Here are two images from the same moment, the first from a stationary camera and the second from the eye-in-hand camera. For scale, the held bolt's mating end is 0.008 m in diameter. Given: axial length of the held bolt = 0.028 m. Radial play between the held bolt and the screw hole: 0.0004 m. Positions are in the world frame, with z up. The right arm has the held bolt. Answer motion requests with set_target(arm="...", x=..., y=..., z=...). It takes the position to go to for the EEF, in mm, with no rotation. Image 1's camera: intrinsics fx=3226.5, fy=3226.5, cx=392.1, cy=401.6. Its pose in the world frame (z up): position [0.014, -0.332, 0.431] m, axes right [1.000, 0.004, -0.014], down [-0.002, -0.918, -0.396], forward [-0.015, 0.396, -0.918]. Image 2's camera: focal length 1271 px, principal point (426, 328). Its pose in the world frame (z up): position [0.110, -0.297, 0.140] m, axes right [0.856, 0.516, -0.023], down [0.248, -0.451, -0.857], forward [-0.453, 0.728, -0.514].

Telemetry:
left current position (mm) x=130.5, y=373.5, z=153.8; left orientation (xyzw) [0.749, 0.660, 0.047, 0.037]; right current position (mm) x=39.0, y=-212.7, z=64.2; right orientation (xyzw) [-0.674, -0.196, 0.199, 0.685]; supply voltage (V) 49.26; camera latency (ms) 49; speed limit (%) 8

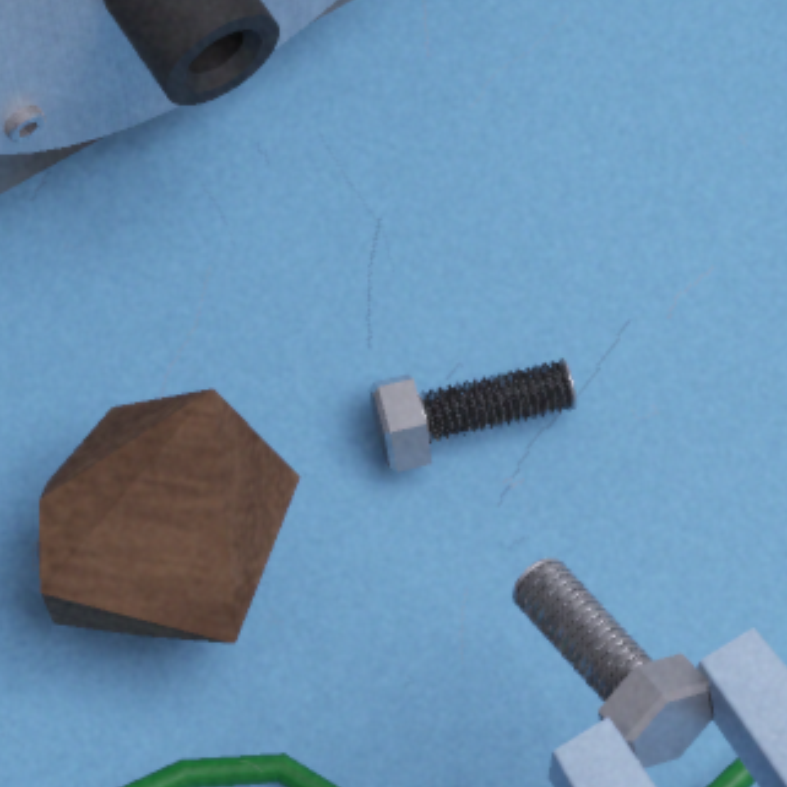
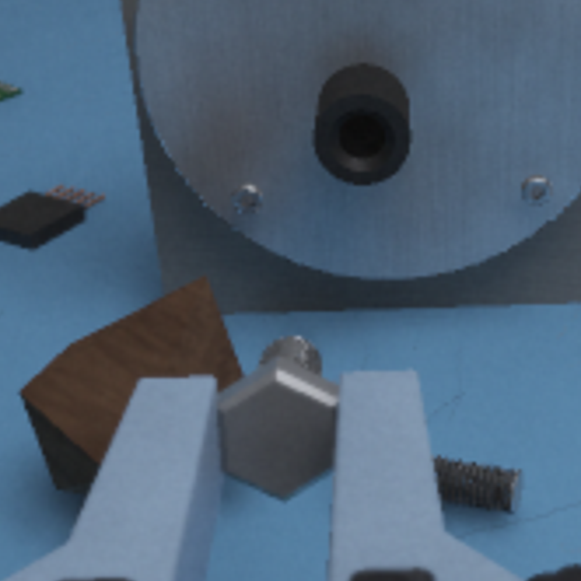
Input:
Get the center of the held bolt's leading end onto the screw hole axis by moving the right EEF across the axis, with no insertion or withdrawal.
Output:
set_target(arm="right", x=44.5, y=-209.2, z=57.7)
